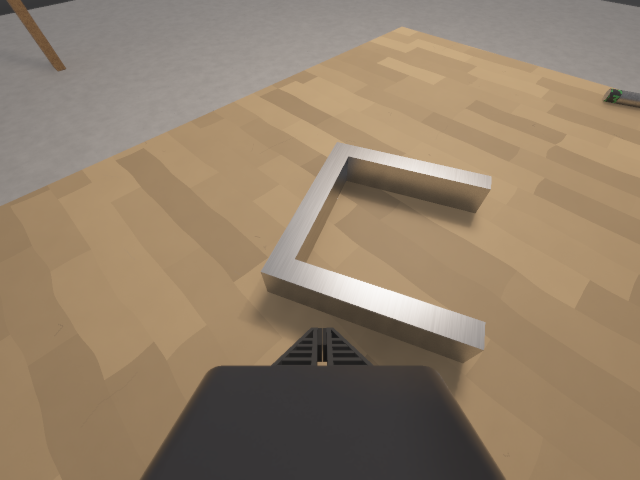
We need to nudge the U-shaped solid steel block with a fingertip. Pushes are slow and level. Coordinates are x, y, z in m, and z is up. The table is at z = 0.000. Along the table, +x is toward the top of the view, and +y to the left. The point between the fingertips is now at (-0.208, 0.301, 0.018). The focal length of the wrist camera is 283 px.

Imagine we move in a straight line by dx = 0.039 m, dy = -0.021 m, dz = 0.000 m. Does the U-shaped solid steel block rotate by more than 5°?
No
